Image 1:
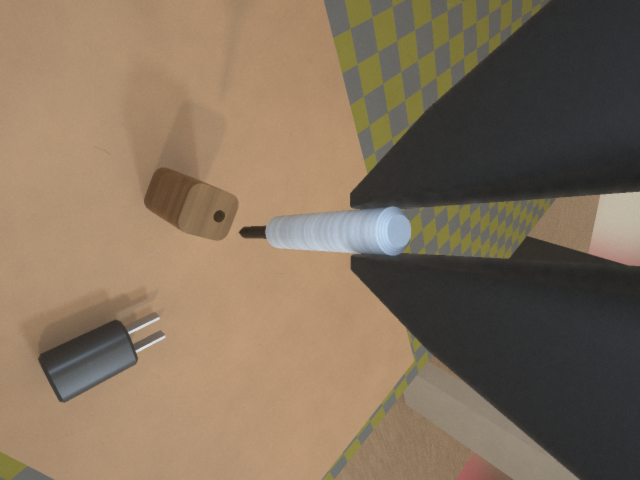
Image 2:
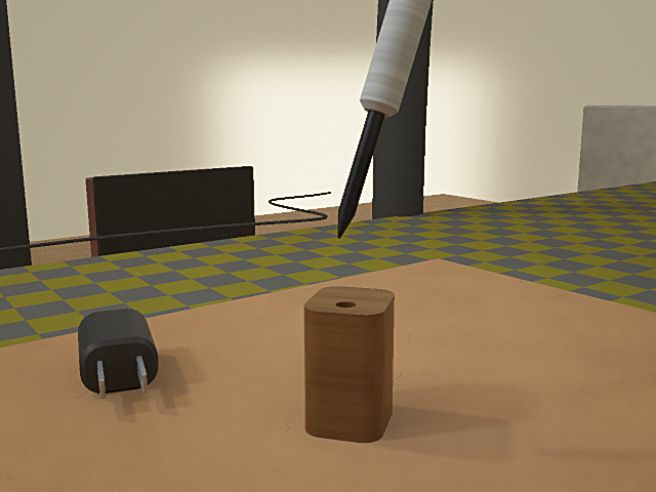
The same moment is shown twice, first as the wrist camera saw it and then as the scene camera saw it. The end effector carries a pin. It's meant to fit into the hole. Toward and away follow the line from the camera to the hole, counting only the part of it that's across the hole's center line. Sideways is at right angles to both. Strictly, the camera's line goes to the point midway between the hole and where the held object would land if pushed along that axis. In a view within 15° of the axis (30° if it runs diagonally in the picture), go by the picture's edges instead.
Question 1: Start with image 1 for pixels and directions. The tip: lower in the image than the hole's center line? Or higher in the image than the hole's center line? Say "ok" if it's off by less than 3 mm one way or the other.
ok

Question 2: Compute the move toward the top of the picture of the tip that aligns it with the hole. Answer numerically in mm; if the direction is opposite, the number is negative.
+2

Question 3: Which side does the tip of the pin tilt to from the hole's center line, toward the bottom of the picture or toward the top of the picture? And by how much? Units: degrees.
Down, 10°

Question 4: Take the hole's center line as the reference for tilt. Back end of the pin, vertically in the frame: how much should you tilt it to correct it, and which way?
10°, down

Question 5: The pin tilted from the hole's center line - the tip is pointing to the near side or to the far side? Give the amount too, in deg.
Far side, 18°

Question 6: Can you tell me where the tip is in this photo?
(239, 232)

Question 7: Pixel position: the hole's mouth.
(219, 216)

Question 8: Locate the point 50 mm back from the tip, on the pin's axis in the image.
(294, 231)

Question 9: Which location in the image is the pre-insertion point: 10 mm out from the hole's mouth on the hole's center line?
(230, 222)

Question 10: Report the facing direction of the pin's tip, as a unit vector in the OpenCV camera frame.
[-0.56, -0.01, 0.83]

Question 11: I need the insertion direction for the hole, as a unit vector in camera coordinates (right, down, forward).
[-0.69, -0.30, 0.66]

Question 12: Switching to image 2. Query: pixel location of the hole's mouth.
(345, 304)

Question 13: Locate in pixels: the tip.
(338, 238)

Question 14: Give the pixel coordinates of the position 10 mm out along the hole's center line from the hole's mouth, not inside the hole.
(345, 271)

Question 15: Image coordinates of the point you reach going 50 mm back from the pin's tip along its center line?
(389, 71)

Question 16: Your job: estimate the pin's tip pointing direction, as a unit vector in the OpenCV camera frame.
[-0.29, 0.96, 0.00]

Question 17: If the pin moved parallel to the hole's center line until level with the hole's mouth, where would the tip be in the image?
(338, 303)

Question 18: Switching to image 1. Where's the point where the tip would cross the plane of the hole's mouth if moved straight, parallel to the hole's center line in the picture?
(216, 220)
